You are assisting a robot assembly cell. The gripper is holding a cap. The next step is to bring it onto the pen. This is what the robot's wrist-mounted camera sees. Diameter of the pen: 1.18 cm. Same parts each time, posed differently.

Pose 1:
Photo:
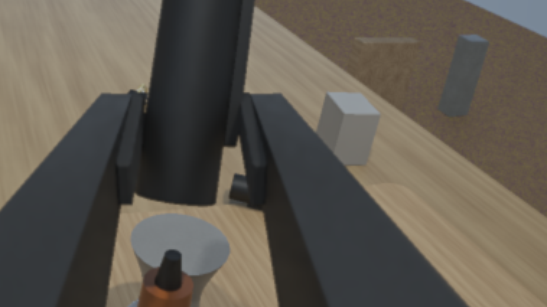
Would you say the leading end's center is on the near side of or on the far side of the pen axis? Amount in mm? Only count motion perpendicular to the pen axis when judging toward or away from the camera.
near side, 1.4 mm

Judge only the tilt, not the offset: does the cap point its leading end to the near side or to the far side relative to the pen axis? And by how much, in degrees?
near side, 28°
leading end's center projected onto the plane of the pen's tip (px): (164, 257)

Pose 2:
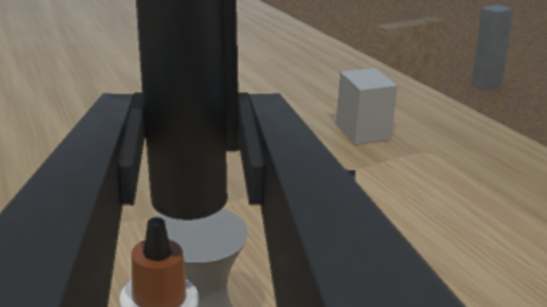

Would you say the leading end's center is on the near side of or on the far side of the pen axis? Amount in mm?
far side, 4.0 mm

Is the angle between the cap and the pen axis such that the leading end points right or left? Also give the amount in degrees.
right, 2°

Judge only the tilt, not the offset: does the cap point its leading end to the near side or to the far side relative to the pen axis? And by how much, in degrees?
0°
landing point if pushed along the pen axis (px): (189, 210)

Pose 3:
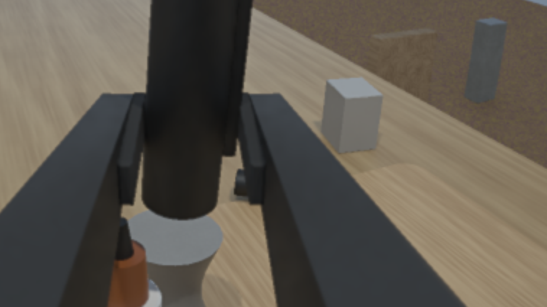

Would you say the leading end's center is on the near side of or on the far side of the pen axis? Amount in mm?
far side, 4.1 mm

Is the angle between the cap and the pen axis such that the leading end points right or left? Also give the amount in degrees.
left, 2°

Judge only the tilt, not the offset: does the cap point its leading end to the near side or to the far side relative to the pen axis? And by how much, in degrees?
far side, 2°
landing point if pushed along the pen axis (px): (179, 210)

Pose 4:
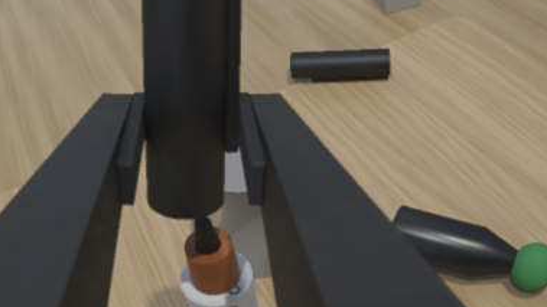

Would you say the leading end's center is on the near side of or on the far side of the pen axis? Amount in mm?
far side, 0.7 mm

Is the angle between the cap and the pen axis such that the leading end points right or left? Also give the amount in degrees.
left, 12°

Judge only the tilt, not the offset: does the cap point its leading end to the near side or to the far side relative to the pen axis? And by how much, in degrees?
near side, 15°
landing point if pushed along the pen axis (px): (191, 222)

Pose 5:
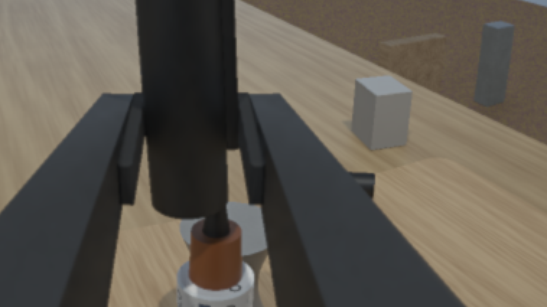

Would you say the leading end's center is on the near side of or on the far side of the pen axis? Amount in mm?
near side, 1.8 mm

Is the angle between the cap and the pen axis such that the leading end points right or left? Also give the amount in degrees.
right, 3°

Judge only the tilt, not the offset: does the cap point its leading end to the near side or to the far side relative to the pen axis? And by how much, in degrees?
near side, 2°
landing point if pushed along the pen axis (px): (190, 203)

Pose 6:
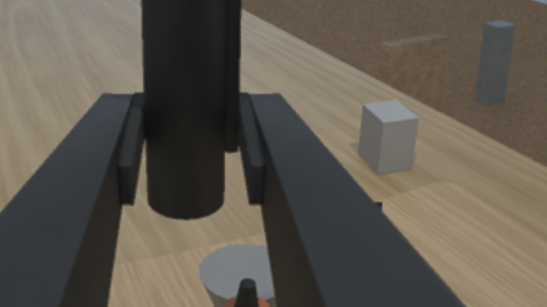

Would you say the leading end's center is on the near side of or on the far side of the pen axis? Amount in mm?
near side, 0.9 mm

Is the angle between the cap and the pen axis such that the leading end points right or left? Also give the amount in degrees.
0°

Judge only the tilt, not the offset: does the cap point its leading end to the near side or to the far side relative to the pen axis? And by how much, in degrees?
0°
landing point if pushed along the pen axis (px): (186, 284)

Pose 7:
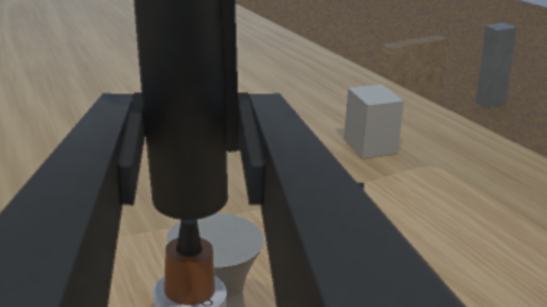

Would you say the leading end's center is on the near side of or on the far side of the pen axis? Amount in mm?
near side, 4.3 mm

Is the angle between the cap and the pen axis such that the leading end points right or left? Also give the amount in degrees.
right, 3°

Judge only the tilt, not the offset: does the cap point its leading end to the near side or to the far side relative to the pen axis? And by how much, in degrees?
far side, 4°
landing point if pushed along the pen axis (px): (190, 230)

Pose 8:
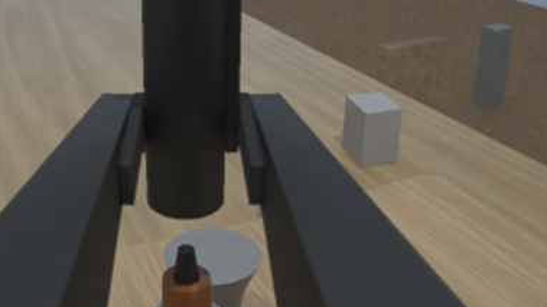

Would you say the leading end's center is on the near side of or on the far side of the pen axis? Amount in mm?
0.0 mm

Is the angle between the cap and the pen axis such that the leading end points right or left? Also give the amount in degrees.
0°

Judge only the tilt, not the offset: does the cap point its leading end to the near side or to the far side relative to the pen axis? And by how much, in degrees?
0°
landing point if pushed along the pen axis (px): (186, 248)
